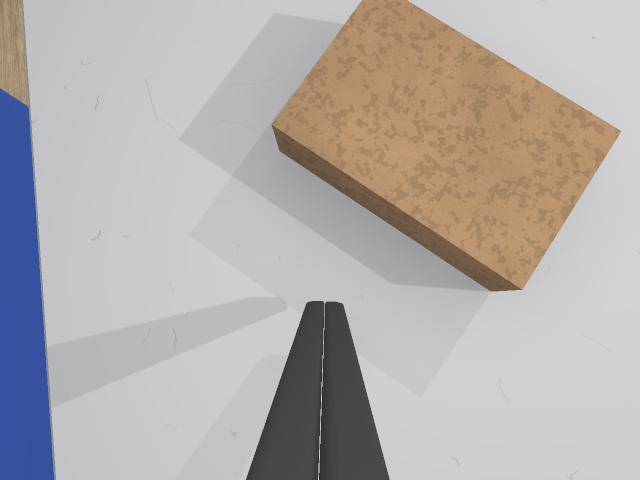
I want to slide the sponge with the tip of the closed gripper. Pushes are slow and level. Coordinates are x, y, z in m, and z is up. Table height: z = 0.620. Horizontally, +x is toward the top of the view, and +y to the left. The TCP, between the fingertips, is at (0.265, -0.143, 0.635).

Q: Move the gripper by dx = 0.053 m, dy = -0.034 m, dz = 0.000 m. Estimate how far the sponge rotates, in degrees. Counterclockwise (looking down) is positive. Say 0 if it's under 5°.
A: 0

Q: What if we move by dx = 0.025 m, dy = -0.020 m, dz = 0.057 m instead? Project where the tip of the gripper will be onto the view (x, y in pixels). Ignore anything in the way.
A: (401, 210)

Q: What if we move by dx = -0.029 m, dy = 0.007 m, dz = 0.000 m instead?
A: (305, 385)
